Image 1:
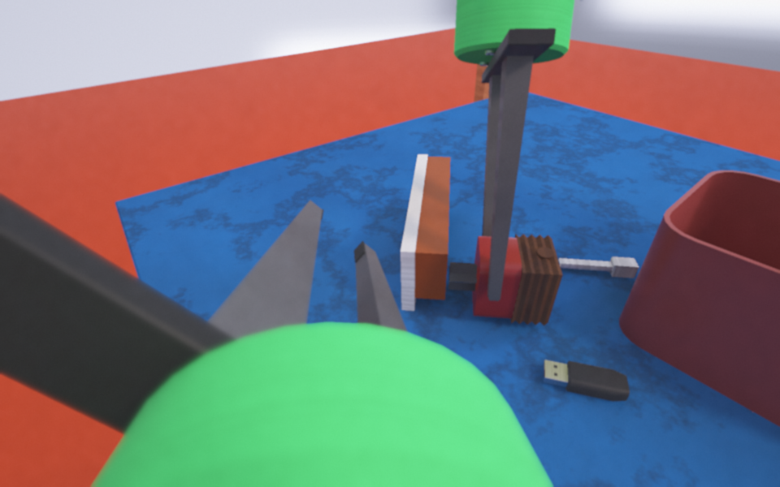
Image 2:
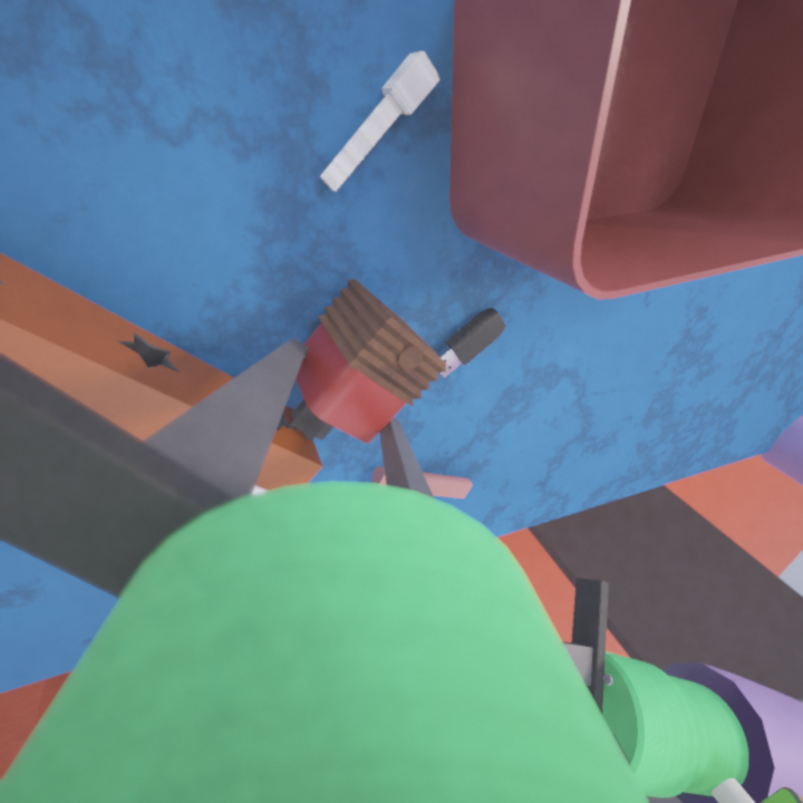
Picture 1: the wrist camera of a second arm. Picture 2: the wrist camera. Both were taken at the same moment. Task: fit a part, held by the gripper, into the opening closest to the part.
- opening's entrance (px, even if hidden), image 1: (446, 262)
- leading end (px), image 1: (449, 274)
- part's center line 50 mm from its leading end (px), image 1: (532, 279)
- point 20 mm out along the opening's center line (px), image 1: (477, 264)
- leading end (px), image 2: (304, 428)
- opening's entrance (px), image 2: (274, 415)
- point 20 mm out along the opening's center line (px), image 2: (304, 379)
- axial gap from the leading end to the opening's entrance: 1.8 mm
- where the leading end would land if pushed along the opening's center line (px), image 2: (302, 431)
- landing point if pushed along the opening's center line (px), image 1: (446, 274)

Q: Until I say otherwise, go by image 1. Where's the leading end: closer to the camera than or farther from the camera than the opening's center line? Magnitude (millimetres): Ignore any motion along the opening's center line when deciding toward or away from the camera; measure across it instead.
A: closer, 12.1 mm

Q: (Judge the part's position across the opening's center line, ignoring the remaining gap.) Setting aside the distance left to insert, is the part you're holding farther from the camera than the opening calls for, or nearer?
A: Nearer

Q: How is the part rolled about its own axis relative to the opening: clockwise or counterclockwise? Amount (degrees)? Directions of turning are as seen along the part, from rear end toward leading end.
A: counterclockwise, 2.3°

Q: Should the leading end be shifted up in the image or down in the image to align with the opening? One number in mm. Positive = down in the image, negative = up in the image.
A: -7.6
